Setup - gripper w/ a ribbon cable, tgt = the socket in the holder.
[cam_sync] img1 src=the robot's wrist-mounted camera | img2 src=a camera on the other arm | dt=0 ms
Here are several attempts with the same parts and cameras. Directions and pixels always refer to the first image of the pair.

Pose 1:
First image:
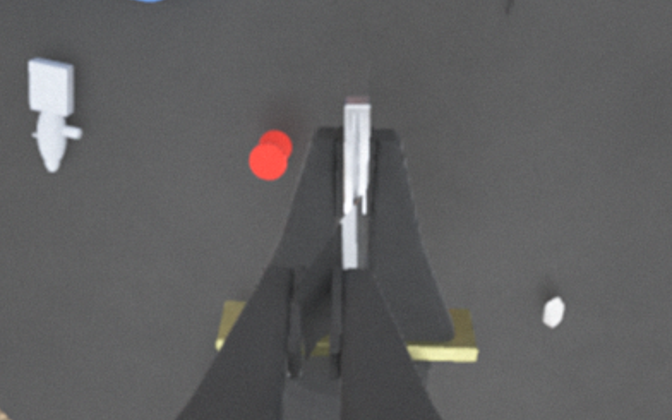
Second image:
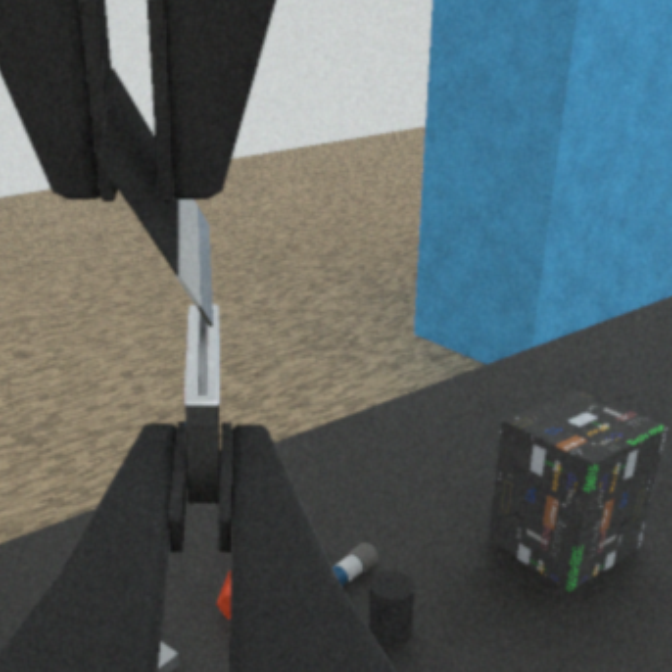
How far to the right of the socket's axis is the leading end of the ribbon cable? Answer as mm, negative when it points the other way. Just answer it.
+1.3

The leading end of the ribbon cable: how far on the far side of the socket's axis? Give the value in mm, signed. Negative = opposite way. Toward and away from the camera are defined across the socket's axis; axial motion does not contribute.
+7.7

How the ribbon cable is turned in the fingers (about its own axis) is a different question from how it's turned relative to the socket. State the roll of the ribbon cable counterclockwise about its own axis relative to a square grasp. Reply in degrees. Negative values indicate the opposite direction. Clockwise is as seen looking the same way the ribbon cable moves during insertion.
+2

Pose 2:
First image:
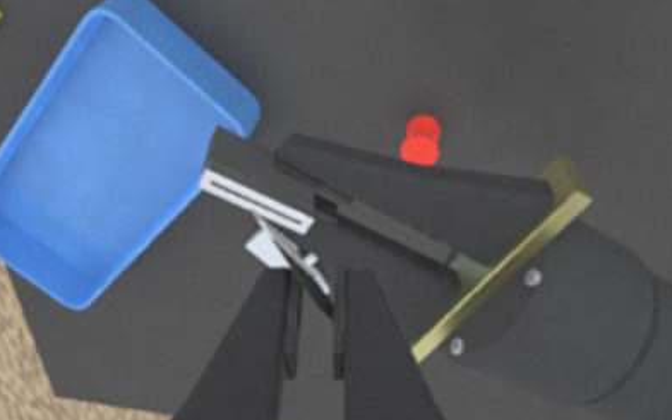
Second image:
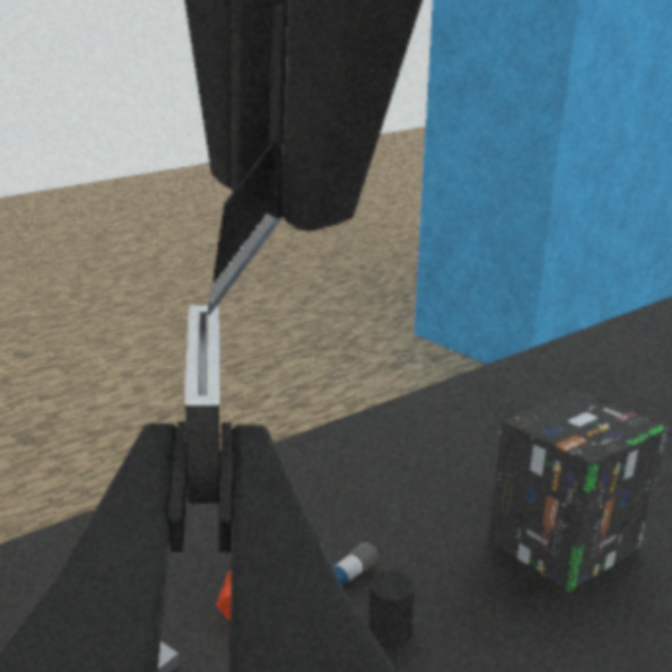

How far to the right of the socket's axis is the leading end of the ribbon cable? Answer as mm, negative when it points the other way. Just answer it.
+5.4

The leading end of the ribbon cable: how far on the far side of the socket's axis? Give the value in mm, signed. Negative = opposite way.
-6.8

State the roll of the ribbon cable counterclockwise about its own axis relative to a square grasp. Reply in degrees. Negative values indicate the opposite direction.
+23

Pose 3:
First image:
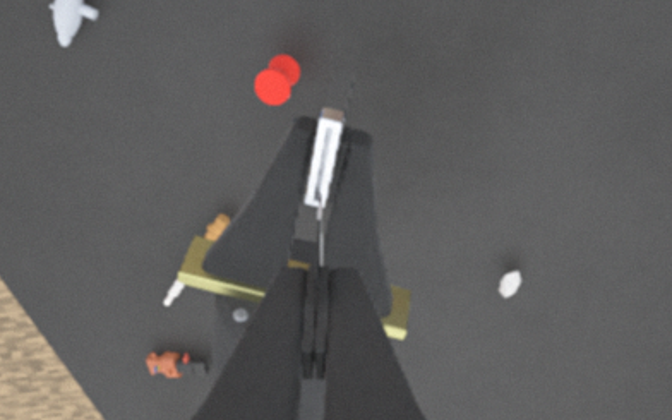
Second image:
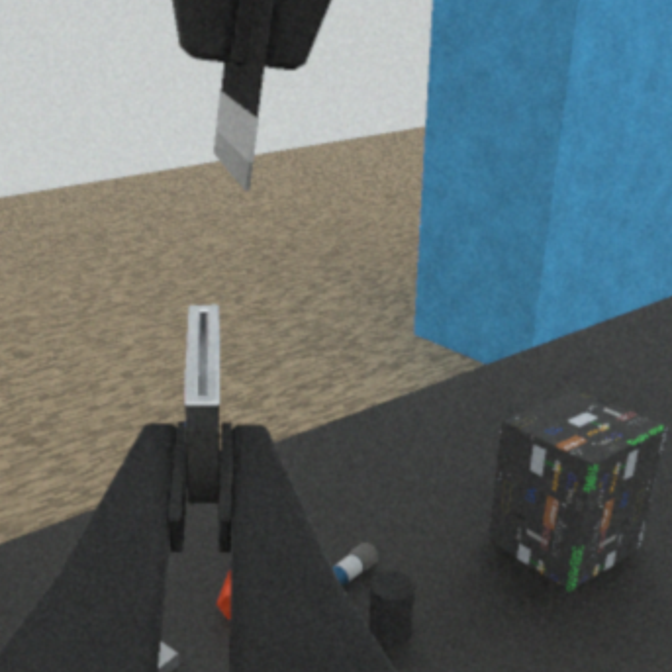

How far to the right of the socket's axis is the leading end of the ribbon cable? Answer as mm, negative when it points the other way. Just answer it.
+4.6

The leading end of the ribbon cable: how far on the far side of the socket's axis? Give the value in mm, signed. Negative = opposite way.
-5.1

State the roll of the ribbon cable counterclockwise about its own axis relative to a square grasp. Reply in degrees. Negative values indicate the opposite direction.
0
